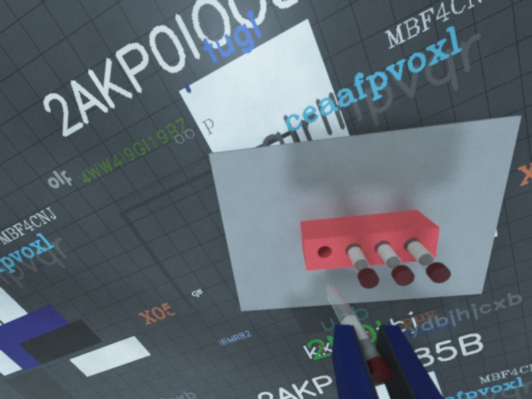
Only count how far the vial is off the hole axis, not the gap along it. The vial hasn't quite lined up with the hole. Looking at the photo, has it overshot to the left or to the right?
It has overshot to the left.

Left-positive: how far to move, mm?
-4 mm

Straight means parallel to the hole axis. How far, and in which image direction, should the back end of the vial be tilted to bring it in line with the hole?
10.8° to the left

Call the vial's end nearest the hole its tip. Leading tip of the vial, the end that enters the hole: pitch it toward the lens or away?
Away

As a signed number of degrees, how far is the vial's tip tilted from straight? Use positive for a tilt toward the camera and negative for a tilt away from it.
+5.2°

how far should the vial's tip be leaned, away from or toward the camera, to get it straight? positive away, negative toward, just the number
+5.2°

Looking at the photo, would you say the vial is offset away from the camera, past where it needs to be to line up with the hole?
Yes

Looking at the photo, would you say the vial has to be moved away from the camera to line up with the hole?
No
